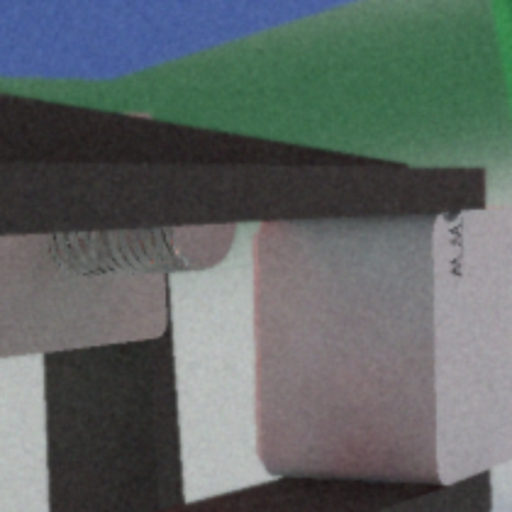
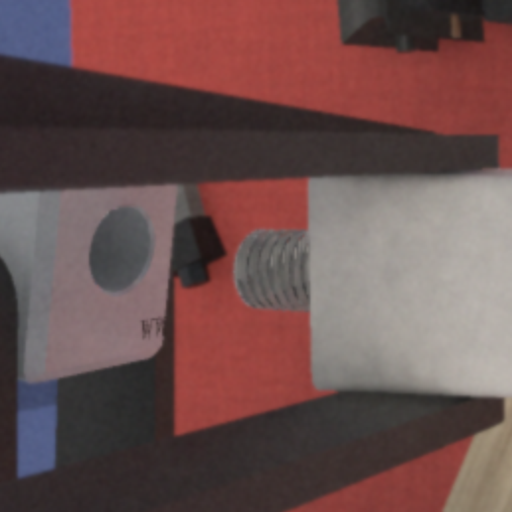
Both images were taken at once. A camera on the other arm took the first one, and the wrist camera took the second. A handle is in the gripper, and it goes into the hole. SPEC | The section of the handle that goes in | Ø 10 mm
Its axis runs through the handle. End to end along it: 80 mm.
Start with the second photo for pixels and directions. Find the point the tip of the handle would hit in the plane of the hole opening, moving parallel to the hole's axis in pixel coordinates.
(175, 252)
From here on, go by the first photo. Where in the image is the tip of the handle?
(205, 220)
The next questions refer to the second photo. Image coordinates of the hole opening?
(123, 249)
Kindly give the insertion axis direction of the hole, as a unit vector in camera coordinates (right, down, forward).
[-0.90, -0.13, 0.42]
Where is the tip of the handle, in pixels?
(258, 269)
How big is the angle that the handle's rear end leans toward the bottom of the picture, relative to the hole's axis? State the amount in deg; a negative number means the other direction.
-8
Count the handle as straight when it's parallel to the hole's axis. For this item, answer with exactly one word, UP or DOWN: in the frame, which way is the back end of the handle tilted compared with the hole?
UP
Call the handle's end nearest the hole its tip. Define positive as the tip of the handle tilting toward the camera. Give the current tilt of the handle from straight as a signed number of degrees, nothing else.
-4
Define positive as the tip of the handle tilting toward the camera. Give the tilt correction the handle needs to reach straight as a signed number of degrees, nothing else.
4
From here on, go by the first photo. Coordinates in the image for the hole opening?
(328, 319)
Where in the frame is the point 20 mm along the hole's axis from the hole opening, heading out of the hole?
(152, 317)
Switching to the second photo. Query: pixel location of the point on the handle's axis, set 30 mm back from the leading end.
(468, 275)
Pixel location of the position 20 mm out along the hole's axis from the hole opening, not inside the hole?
(258, 277)
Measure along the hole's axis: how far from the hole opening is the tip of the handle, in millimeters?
12.9 mm
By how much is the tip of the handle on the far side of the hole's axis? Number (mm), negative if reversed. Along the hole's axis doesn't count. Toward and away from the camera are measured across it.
9.6
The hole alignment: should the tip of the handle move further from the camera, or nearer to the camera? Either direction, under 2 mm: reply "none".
Nearer
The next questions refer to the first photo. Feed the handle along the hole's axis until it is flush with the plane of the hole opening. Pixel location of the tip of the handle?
(321, 219)
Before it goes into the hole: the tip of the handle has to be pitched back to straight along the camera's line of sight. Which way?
Away from the lens
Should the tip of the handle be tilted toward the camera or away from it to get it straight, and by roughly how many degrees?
Away from the camera, 9°
